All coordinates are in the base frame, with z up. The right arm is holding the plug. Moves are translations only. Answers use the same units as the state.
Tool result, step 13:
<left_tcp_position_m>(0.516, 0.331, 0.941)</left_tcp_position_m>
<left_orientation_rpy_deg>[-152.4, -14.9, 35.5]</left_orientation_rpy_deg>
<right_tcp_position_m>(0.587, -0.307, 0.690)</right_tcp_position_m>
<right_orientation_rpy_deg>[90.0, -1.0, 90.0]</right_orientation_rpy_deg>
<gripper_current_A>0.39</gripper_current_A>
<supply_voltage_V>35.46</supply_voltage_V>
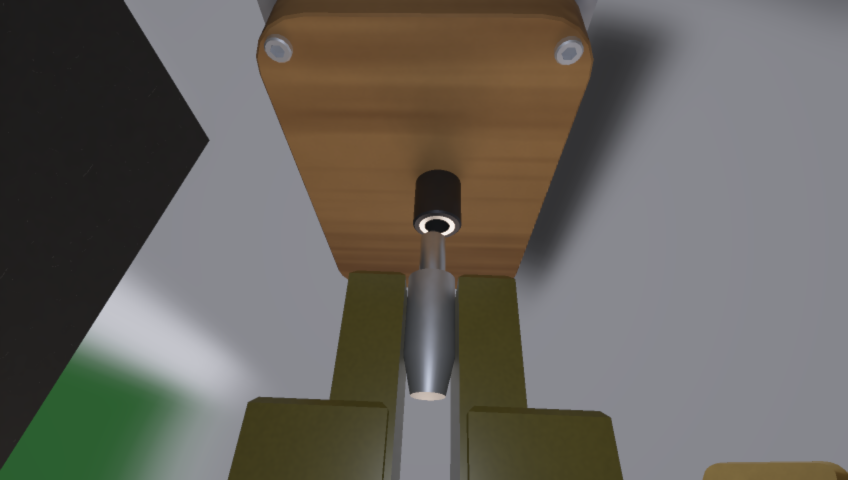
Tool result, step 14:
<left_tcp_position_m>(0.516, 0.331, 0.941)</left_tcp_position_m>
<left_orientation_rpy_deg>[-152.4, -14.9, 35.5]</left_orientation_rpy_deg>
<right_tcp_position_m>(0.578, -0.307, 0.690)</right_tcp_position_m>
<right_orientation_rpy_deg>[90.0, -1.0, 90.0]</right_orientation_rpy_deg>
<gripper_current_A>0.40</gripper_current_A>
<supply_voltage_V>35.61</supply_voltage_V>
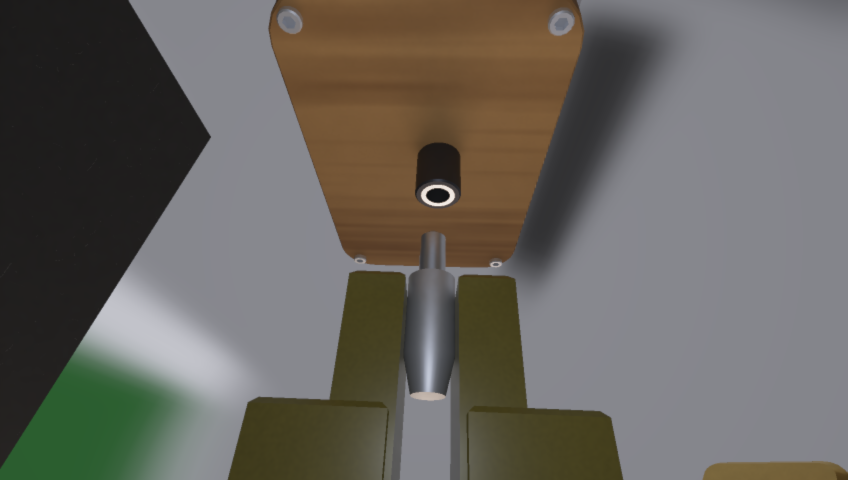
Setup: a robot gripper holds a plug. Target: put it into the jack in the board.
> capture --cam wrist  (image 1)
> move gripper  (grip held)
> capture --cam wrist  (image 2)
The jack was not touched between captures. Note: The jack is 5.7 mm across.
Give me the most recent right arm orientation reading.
[90.0, -1.0, 90.0]

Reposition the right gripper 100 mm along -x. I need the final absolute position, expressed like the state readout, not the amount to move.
(0.478, -0.307, 0.690)
